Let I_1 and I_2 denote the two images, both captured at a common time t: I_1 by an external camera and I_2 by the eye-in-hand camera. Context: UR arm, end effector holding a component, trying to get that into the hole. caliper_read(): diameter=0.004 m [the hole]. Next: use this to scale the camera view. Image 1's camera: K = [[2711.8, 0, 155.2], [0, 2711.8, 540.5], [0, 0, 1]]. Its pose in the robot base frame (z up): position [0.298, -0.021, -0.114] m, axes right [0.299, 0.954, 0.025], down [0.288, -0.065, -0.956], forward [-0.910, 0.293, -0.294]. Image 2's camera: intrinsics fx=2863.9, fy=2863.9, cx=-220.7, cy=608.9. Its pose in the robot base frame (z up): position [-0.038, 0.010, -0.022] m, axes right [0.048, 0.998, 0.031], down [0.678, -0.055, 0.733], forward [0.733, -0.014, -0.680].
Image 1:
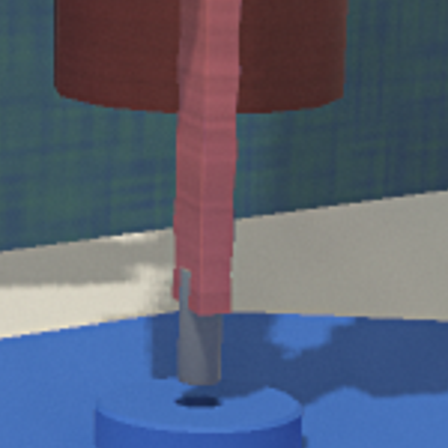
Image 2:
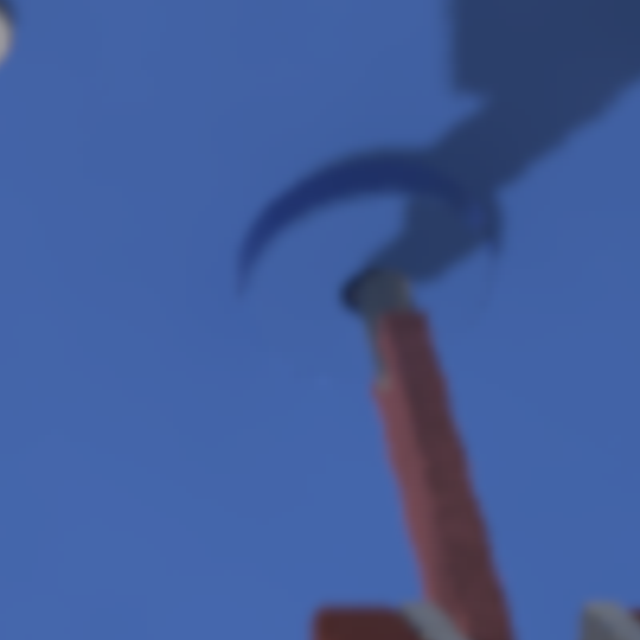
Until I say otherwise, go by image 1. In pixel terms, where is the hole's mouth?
x=198, y=401
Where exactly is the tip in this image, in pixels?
x=198, y=380
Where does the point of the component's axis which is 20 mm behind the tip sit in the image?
x=206, y=138
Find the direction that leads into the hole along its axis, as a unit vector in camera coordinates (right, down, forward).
[-0.03, 0.96, 0.29]
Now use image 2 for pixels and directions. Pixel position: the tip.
x=382, y=288
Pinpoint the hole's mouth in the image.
x=369, y=292
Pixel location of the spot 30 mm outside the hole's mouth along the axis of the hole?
x=454, y=616
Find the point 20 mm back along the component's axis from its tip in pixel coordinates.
x=438, y=498
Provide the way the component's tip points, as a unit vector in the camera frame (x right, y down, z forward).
[-0.03, -0.73, 0.68]
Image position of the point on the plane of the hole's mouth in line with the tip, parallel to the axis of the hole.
x=378, y=275
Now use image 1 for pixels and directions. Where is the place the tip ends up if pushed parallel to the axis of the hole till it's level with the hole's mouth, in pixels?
x=198, y=396
